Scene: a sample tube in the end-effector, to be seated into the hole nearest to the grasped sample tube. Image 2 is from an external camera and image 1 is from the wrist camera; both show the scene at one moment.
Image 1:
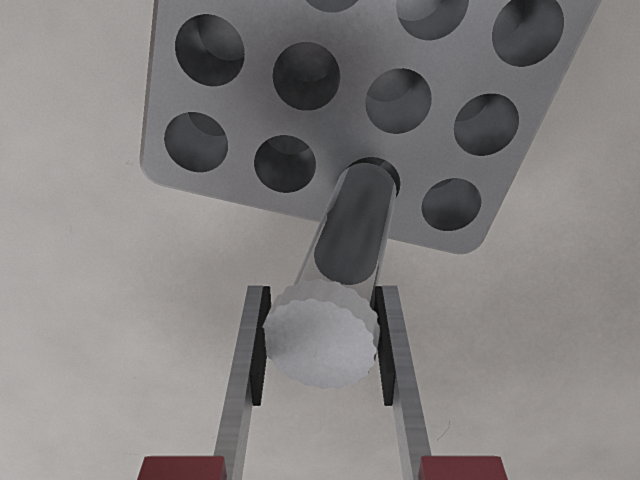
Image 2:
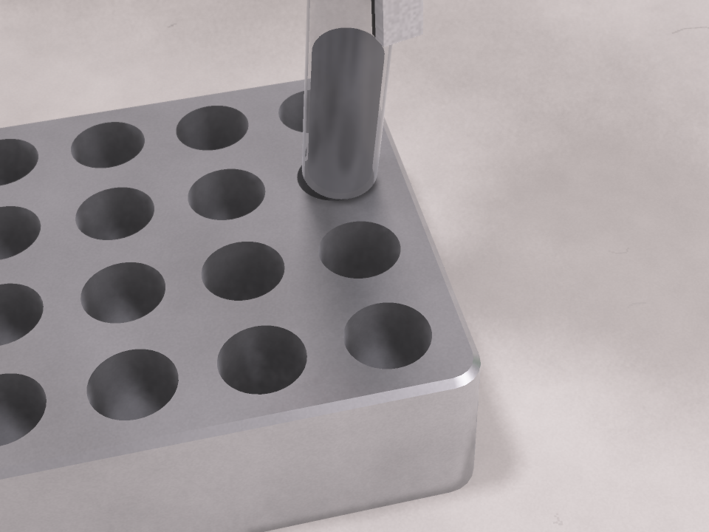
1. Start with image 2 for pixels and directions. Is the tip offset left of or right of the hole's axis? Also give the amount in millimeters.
right, 1.4 mm
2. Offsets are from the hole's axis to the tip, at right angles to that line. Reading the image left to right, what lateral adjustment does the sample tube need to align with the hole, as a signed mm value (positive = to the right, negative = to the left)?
-1.4 mm
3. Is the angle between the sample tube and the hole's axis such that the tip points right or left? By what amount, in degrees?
left, 5°
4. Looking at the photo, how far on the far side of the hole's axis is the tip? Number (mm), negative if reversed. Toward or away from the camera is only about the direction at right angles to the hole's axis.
-1.0
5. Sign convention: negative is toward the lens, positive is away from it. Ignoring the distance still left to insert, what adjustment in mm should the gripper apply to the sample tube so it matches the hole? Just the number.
1.0
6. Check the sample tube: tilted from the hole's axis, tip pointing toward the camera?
no
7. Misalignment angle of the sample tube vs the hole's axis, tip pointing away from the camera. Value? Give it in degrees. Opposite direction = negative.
11
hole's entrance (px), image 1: [369, 185]
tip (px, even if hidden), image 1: [366, 190]
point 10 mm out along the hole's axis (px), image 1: [371, 196]
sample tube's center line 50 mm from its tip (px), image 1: [345, 257]
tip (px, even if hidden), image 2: [339, 171]
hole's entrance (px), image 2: [335, 175]
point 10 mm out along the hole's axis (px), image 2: [333, 150]
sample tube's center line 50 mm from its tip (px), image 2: [348, 55]
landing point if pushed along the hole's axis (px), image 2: [339, 177]
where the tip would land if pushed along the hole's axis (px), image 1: [366, 187]
